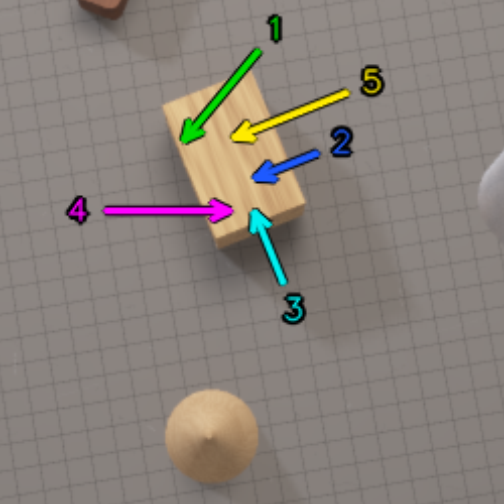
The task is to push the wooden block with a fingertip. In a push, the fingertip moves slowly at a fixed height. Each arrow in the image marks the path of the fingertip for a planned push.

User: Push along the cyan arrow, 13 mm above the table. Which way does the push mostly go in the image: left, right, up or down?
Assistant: up

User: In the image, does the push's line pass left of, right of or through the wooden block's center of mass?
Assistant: Through it

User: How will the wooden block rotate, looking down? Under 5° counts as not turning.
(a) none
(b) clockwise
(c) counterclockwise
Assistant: a
